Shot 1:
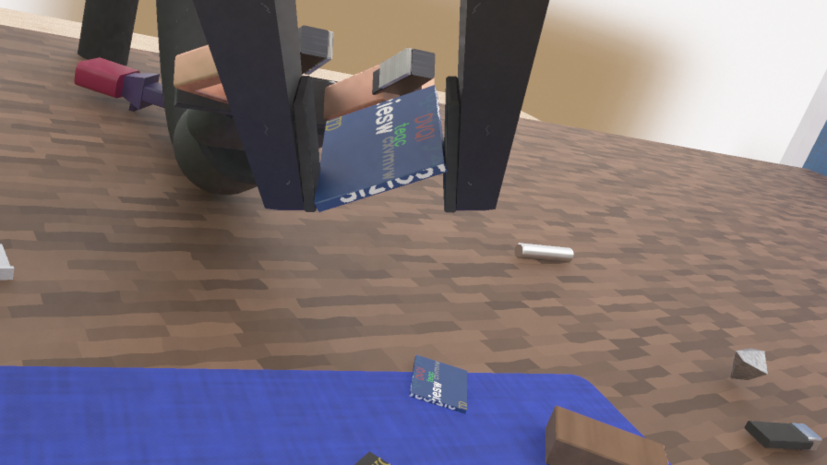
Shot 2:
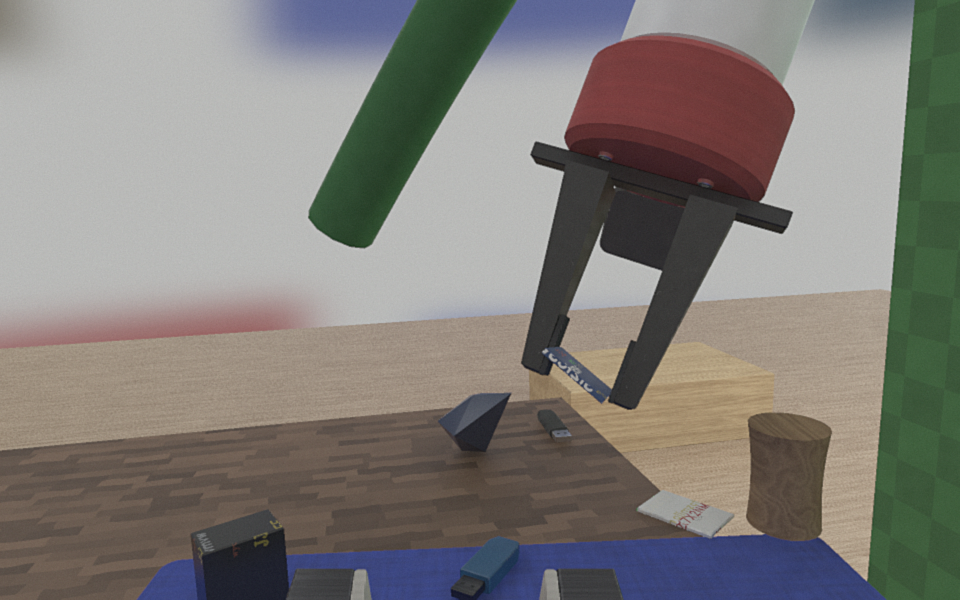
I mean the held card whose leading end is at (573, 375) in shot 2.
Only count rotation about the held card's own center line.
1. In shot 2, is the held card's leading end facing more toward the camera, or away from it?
toward

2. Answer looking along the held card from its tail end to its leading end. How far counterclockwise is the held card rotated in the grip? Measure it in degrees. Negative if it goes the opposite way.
19

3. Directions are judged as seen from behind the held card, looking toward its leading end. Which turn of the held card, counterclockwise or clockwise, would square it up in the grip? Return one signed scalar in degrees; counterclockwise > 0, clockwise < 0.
-19
